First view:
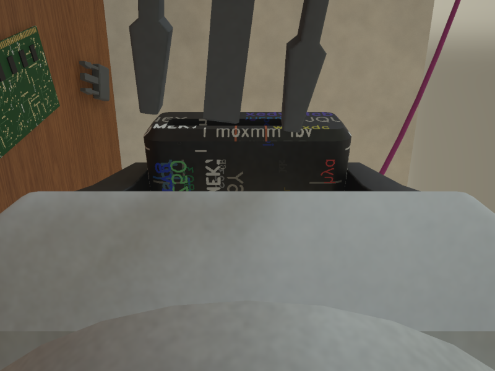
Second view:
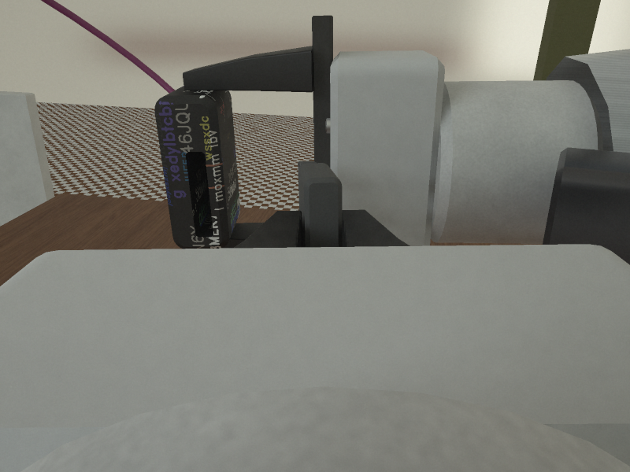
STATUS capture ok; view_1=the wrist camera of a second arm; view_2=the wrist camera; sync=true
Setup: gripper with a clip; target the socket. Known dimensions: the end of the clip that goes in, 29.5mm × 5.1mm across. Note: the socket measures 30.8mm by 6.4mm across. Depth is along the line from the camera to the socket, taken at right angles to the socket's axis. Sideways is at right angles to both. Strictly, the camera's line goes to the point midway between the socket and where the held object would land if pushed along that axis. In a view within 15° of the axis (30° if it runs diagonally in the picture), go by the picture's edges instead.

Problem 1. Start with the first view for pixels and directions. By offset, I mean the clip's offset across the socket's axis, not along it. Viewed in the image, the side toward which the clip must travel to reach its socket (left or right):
Right
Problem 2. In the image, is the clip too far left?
Yes
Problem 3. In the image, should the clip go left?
No
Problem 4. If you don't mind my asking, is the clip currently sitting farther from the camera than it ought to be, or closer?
closer
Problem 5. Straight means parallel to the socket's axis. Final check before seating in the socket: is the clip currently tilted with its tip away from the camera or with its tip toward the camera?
It is tilted with its tip 6° away from the camera.
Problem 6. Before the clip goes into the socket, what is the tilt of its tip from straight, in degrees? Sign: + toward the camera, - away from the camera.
-6°
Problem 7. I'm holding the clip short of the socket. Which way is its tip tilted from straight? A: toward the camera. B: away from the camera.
B
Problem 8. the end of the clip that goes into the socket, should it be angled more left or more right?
right
